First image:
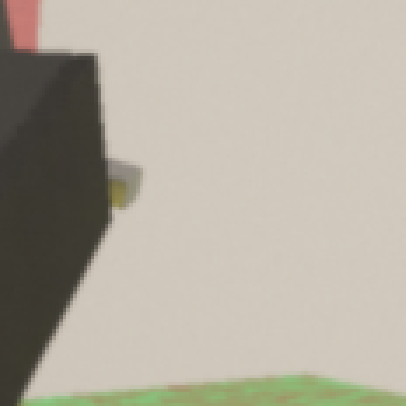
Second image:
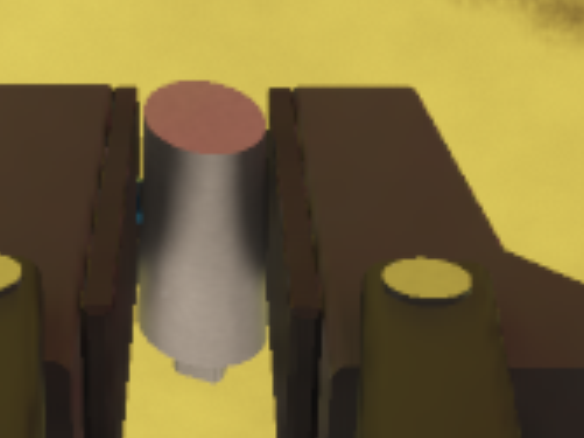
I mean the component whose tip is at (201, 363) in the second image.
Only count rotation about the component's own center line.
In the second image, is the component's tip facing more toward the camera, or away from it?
Away
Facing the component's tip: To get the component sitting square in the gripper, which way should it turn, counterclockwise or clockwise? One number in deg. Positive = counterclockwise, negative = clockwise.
-17
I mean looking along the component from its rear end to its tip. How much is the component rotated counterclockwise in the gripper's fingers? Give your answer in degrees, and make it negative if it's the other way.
-17
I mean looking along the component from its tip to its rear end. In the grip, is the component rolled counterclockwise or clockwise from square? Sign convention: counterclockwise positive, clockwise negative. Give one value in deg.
17
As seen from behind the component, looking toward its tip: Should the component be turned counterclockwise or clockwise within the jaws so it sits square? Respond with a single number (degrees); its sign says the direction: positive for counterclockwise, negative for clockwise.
17
